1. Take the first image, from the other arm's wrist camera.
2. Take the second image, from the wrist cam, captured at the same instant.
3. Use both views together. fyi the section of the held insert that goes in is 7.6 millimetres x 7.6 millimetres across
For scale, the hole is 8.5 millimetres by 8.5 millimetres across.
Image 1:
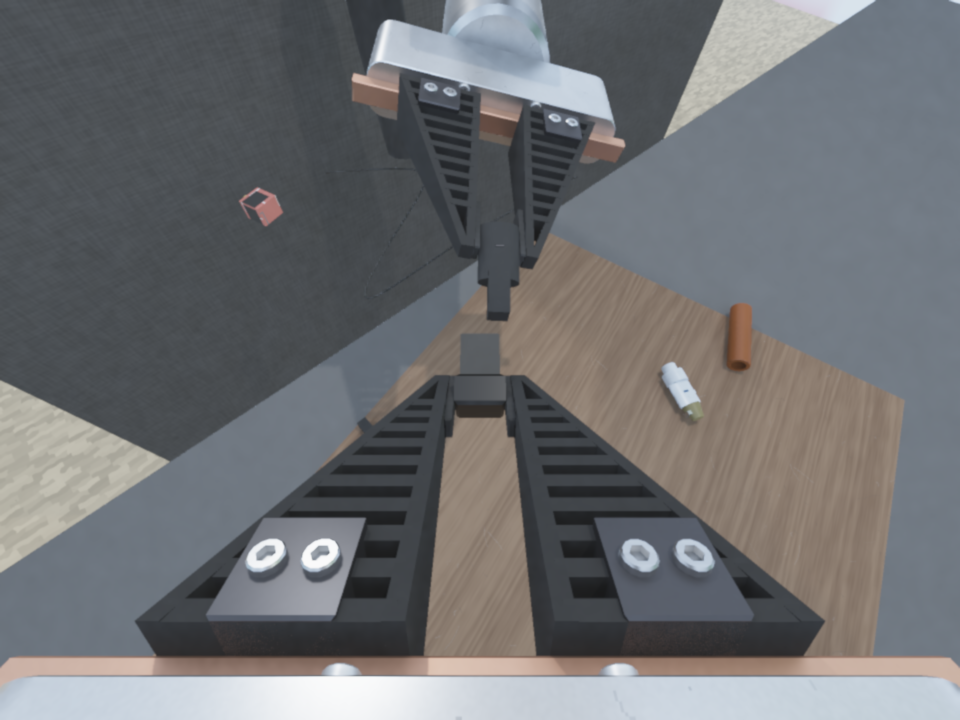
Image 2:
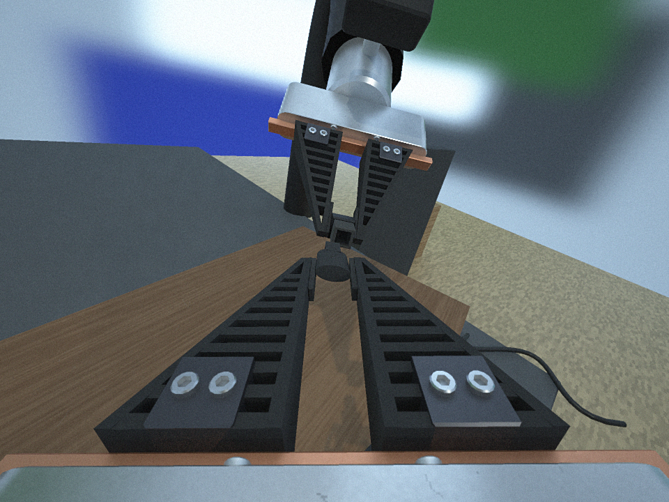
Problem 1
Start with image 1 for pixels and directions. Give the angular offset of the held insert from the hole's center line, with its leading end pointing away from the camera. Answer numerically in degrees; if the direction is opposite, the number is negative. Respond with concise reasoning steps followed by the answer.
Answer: Leading end at [498, 316]
30 mm back along its center line: [498, 243]
If it were straight, that would be at [496, 248]
The difference has a component of 5.1 px towards the camera
At about 1.79 px/mm, that's 5.1 / 1.79 = 2.8 mm
Its tail end leans asin(2.8 / 30) = 5° that way, so its leading end points away from the camera
Answer: 5

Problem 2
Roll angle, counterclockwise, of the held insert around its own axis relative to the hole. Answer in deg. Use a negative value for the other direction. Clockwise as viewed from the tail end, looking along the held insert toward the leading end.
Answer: 3

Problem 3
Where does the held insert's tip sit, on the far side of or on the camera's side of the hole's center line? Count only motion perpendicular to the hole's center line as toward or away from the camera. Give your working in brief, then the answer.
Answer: Image 1: leading end at [498, 316], hole at [480, 341]
Image 2: leading end at [331, 248], hole at [342, 238]
Let g be the gap along the axis, d the offset away from image 1's camera, and s the offset to the right in image 1
s ≈ 6.3 mm
In image 1 it looks 8.8 mm out along the axis: 0.89 g - 0.46 d + 0.01 s = 8.8
In image 2 it looks 4.6 mm out along the axis: 0.35 g + 0.85 d - 0.38 s = 4.6
Solving: g = 11.6 mm, d = 3.5 mm
Answer: far side

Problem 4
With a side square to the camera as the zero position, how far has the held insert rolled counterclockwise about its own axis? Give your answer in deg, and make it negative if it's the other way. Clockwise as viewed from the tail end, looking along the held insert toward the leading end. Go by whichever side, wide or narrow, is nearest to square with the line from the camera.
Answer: 5

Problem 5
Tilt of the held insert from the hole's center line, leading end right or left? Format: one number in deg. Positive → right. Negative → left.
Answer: -1

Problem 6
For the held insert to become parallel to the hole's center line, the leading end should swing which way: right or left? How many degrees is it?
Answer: right, 1 deg

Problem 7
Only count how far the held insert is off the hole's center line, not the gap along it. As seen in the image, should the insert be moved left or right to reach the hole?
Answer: Left
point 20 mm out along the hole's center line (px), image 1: [480, 291]
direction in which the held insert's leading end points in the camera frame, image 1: [-0.02, 0.94, -0.33]
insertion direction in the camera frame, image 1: [0.00, 0.91, -0.42]
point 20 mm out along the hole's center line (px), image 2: [345, 251]
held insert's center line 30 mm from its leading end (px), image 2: [332, 267]
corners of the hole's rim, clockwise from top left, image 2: [337, 229], [351, 232], [348, 246], [334, 243]
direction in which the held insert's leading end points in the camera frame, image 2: [-0.03, -0.30, 0.95]
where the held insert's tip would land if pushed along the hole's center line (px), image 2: [331, 240]
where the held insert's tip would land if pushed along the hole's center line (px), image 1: [498, 346]

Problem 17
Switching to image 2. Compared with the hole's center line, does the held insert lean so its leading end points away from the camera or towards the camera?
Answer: away
